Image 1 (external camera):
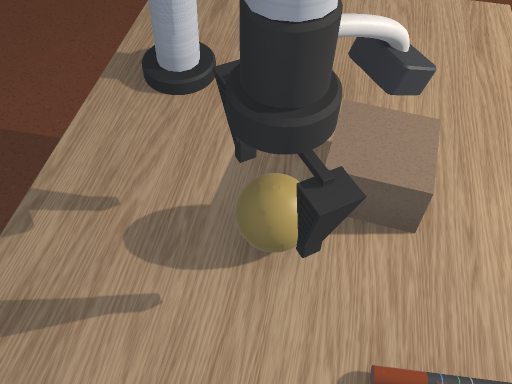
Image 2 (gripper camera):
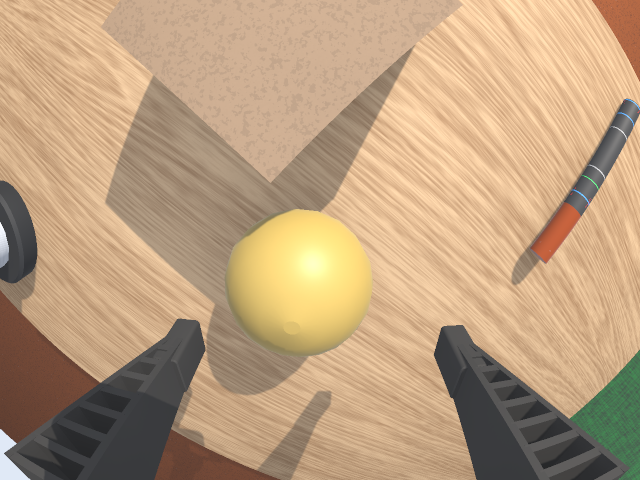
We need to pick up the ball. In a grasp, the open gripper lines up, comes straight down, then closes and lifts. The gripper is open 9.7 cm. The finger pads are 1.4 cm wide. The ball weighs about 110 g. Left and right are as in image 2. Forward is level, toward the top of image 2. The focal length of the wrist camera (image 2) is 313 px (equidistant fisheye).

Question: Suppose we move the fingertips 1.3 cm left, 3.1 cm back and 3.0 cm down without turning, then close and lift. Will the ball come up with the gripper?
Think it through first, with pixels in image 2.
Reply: Open fingertips: (209, 344) and (386, 351)
Their height above the table: 4.0 cm
Way in: clear.
The fingers overlap it by 0.9 cm from their tips.
They only catch its edge, so the first finger pushes it aside.
Answer: No.

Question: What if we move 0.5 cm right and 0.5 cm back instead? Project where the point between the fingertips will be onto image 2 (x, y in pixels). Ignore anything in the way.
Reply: (331, 353)

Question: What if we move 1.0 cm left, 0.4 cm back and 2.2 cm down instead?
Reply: (299, 318)

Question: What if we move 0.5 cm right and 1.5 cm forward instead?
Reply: (334, 313)

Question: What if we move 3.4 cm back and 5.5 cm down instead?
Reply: (321, 327)
